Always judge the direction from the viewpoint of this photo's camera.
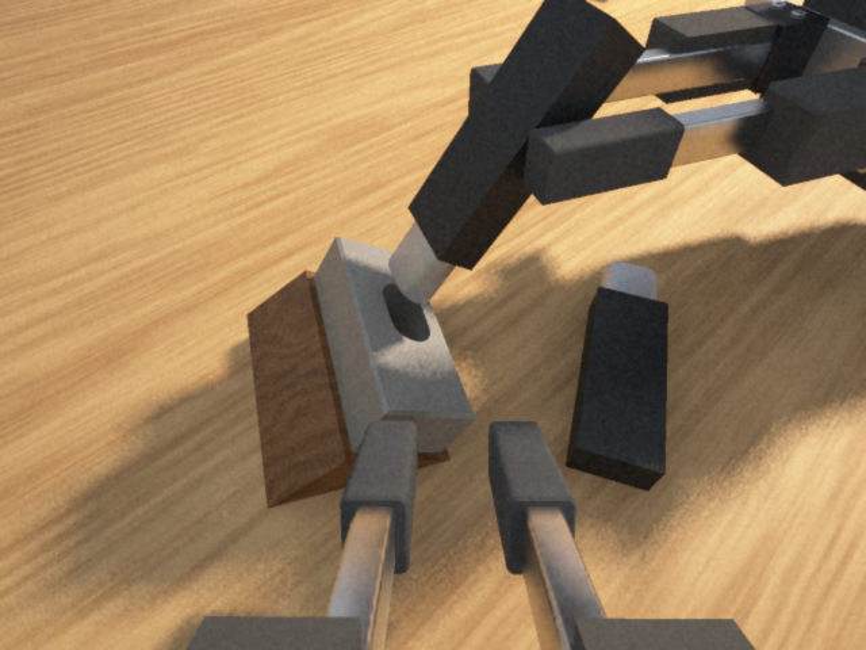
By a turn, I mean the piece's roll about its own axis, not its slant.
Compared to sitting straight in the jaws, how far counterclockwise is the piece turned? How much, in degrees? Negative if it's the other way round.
2
